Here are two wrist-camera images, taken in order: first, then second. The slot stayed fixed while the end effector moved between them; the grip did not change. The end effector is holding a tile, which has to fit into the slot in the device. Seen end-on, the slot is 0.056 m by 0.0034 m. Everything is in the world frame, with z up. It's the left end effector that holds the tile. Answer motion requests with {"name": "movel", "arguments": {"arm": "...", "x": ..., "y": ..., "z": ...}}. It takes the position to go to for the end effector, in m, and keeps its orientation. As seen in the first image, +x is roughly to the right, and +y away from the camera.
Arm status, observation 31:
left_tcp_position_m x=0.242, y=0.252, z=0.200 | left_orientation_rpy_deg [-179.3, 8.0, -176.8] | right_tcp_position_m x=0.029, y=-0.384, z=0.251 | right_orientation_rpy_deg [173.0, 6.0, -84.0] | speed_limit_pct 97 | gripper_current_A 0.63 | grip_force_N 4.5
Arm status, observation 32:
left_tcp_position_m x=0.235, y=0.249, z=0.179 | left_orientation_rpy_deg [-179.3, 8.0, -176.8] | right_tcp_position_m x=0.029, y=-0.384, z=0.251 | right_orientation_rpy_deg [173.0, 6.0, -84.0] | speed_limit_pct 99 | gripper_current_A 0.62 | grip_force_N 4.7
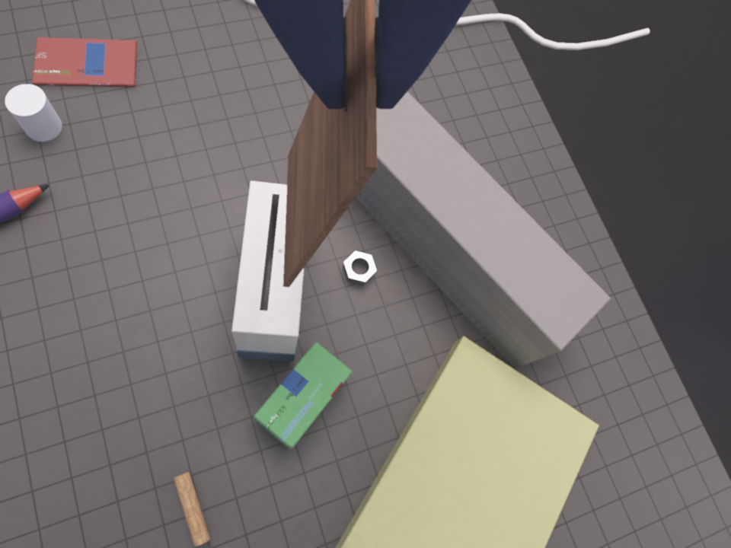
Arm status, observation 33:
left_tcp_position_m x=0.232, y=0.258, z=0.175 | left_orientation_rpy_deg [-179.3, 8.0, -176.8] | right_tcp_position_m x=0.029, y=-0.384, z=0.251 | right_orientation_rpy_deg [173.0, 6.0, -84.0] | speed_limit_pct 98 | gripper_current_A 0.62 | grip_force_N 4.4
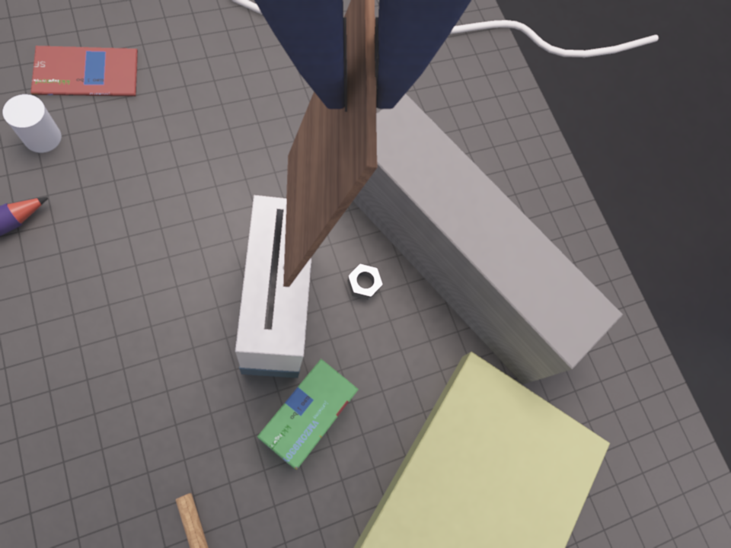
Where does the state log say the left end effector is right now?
x=0.232, y=0.258, z=0.175

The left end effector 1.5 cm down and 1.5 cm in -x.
{"name": "movel", "arguments": {"arm": "left", "x": 0.217, "y": 0.258, "z": 0.160}}
